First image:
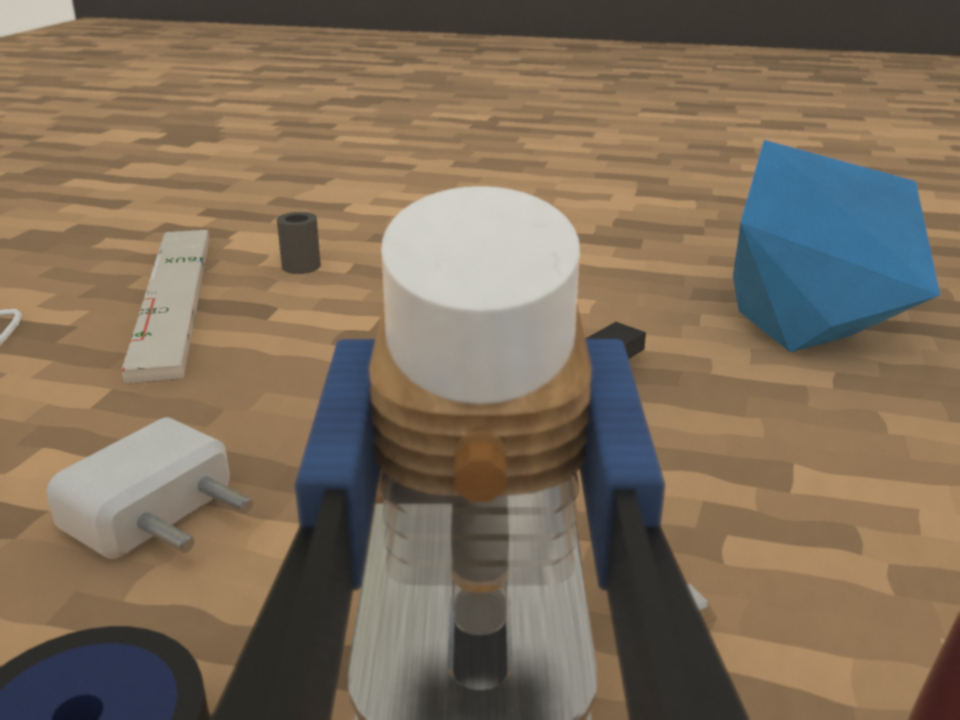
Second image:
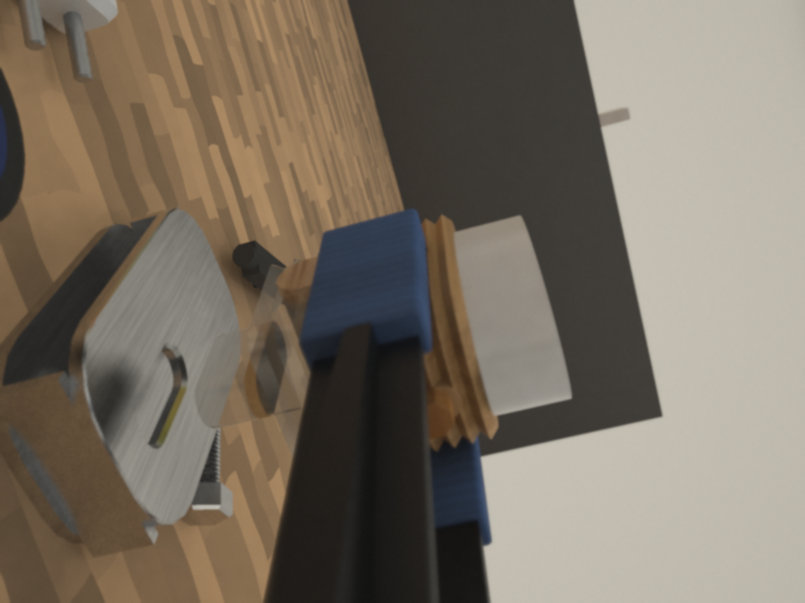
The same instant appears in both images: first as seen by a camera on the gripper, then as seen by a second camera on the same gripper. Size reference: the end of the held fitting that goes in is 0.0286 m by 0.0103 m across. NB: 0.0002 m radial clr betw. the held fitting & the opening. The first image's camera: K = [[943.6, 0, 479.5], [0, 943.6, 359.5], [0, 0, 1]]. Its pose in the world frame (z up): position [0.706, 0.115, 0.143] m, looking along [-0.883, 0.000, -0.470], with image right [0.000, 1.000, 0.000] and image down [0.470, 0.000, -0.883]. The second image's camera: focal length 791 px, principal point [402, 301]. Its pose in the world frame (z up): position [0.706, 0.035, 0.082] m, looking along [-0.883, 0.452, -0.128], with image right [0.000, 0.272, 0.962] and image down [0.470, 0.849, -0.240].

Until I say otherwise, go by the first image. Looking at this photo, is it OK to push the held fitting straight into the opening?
Yes. It's lined up and straight, so push it straight in.
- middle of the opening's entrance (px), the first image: [480, 629]
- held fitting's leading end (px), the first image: [479, 584]
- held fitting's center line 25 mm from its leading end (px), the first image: [480, 478]
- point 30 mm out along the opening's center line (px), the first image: [480, 508]
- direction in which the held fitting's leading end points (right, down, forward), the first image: [0.00, 0.88, 0.47]
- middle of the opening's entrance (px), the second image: [163, 392]
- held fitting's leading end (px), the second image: [214, 379]
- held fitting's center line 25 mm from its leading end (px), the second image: [326, 352]
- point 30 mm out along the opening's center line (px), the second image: [295, 360]
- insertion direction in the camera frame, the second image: [-0.96, 0.24, 0.13]
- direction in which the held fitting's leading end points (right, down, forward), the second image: [-0.96, 0.24, 0.13]
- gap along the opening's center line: 11.8 mm
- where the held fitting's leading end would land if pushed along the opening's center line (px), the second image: [163, 392]
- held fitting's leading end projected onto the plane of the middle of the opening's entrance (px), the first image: [479, 629]
